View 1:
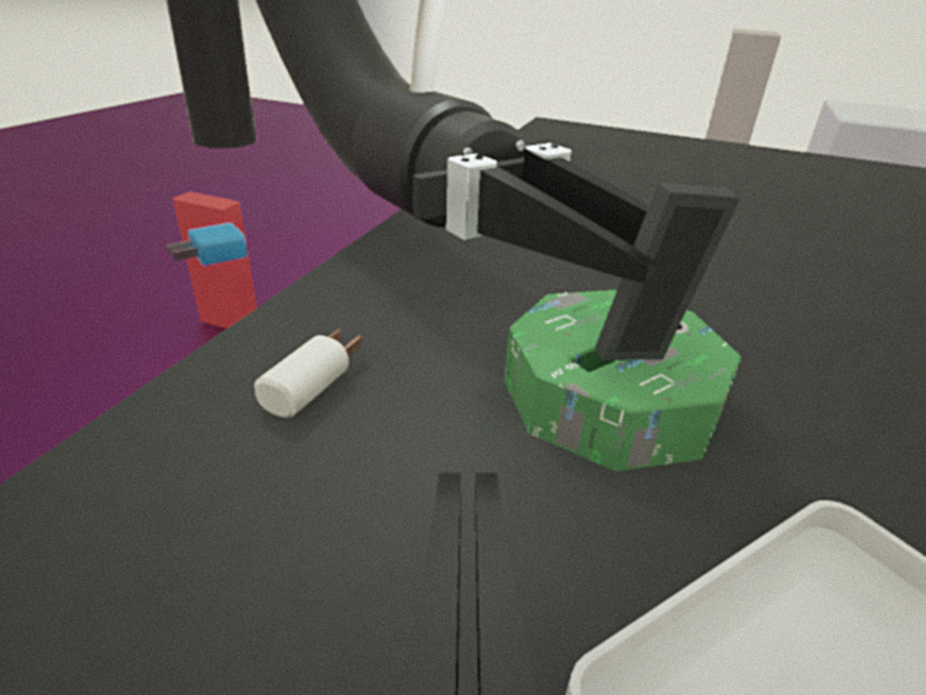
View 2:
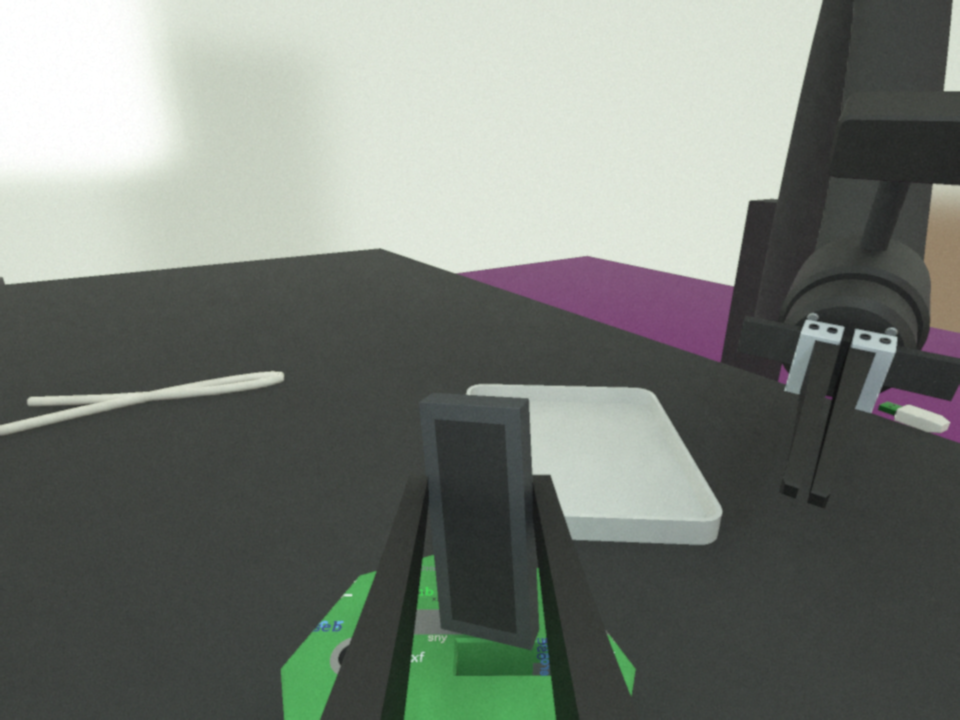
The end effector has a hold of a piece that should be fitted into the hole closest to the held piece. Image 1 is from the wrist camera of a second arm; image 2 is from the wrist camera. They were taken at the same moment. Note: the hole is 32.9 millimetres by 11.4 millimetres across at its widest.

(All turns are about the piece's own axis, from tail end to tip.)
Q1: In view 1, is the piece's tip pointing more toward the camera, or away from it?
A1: Away

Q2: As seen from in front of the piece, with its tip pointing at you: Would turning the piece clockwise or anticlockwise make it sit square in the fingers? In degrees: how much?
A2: Clockwise, 21°
